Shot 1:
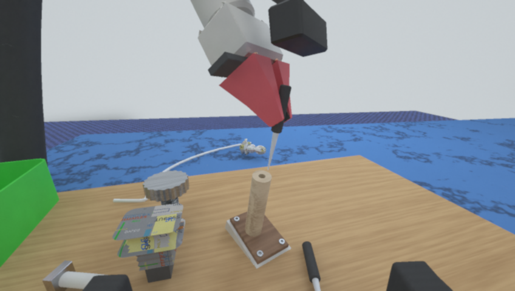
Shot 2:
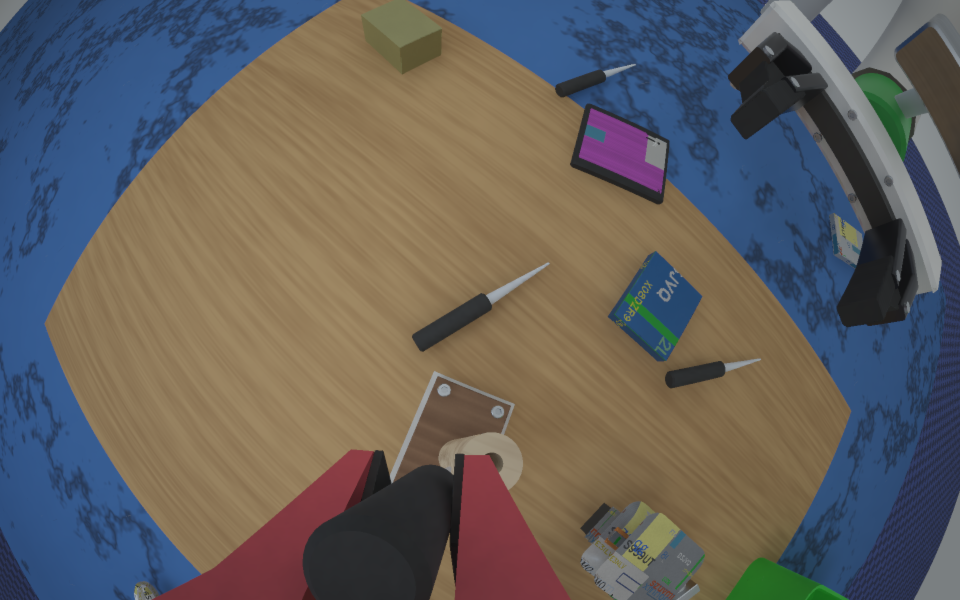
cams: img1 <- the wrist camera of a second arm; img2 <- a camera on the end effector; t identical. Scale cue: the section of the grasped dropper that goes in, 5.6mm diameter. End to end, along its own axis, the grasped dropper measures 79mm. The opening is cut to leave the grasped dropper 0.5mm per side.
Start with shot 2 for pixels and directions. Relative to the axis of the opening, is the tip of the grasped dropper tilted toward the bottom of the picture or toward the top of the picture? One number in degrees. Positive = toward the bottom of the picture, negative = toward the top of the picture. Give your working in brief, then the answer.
Tip at (449, 468)
50 mm back along its center line: (421, 504)
If it were straight, that would be at (486, 485)
The difference has a component of 20.8 px toward the bottom of the picture
At about 6.72 px/mm, that's 20.8 / 6.72 = 3.1 mm
Its tail end leans asin(3.1 / 50) = 4° that way, so its tip points toward the top of the picture
Final answer: -4

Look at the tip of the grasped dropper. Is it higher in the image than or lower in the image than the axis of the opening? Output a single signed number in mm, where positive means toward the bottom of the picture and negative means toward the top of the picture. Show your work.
Tip at (449, 468), opening at (491, 463)
Gap along the axis ≈ 0.2 mm
Pushed straight in, it lands at (449, 468)
Its miss has a component of 4.4 px toward the bottom of the picture
Scale that way ≈ 3.56 px/mm
Offset = 4.4 / 3.56 = 1.2 mm
Final answer: +1.2

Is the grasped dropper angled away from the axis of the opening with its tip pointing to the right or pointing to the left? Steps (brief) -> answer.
Tip at (449, 468)
50 mm back along its center line: (421, 504)
If it were straight, that would be at (486, 485)
The difference has a component of 64.1 px to the left
At about 7.02 px/mm, that's 64.1 / 7.02 = 9.1 mm
Its tail end leans asin(9.1 / 50) = 10° that way, so its tip points to the right
Final answer: right

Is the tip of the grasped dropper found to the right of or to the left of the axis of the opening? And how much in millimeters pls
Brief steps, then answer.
Tip at (449, 468), opening at (491, 463)
Gap along the axis ≈ 0.2 mm
Pushed straight in, it lands at (449, 468)
Its miss has a component of 42.6 px to the left
Scale that way ≈ 3.63 px/mm
Offset = 42.6 / 3.63 = 11.7 mm
Final answer: left, 11.7 mm
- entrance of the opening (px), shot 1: (262, 176)
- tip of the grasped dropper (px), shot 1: (268, 169)
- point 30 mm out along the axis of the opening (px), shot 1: (266, 148)
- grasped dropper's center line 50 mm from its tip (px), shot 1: (278, 119)
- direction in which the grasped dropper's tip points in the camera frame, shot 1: [-0.18, 0.93, 0.33]
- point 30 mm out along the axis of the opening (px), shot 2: (523, 468)
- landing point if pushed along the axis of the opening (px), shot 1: (268, 170)
